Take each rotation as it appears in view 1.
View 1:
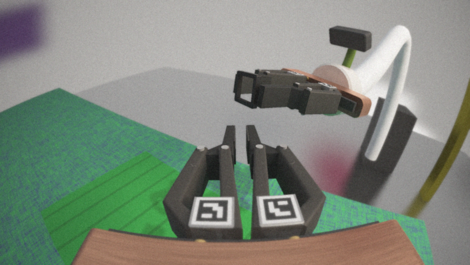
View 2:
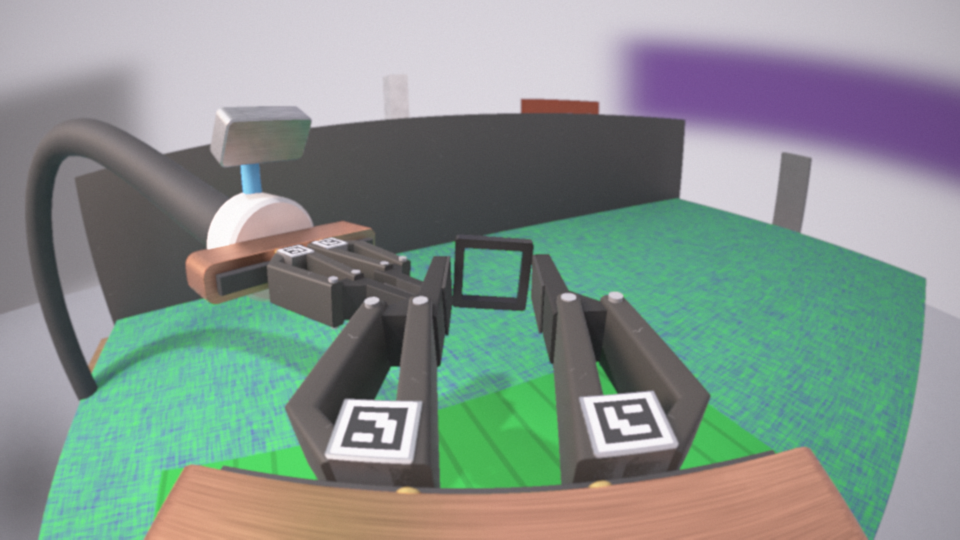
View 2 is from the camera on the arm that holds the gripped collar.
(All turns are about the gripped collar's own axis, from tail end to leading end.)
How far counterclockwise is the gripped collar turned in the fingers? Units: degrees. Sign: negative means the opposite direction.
+5
